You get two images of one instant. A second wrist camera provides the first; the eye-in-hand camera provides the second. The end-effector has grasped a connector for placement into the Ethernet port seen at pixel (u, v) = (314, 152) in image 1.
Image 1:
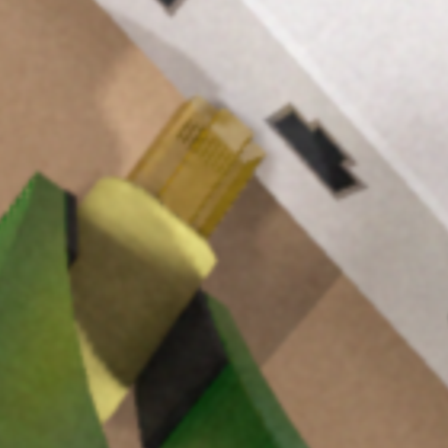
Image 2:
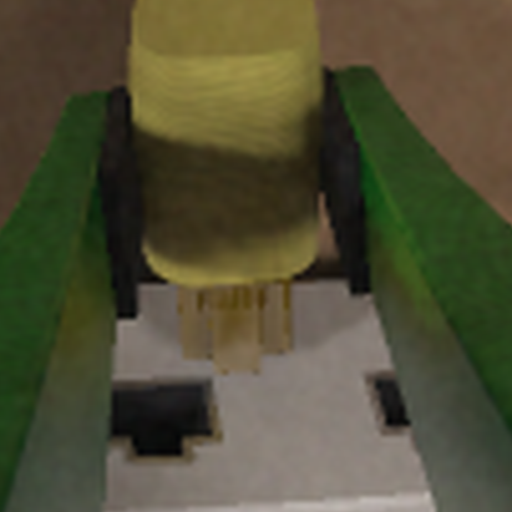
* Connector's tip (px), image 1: (223, 127)
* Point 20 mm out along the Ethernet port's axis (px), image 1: (205, 263)
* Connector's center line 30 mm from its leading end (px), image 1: (87, 317)
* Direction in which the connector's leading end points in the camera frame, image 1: [0.55, -0.78, 0.30]
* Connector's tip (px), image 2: (234, 334)
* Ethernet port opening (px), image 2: (152, 412)
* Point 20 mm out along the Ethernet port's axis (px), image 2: (174, 286)
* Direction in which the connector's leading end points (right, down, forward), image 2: [-0.03, 0.77, 0.64]
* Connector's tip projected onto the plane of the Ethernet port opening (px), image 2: (229, 353)
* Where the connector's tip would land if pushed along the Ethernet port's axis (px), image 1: (240, 111)
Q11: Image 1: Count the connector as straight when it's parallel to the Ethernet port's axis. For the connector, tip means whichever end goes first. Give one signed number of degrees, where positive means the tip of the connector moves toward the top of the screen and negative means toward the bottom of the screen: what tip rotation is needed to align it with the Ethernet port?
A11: -10
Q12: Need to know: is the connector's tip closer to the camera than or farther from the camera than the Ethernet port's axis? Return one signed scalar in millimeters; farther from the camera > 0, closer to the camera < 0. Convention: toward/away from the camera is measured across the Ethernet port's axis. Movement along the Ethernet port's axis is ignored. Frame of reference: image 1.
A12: 6.8
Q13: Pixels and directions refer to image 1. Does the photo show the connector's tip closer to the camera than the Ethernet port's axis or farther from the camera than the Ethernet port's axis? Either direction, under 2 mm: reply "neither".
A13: Farther
